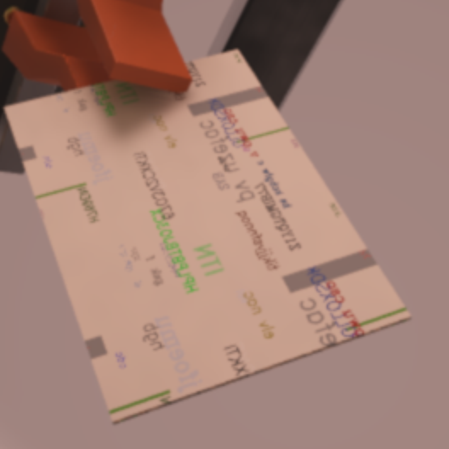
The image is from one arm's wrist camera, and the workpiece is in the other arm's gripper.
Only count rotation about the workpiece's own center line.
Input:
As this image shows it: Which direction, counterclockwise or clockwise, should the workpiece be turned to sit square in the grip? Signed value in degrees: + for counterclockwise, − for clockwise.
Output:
-30

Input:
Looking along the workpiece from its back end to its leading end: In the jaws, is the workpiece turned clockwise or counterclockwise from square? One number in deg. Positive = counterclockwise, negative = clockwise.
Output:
-30

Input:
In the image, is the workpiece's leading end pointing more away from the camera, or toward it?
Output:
toward

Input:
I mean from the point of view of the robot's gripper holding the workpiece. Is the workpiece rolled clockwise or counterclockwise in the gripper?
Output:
clockwise
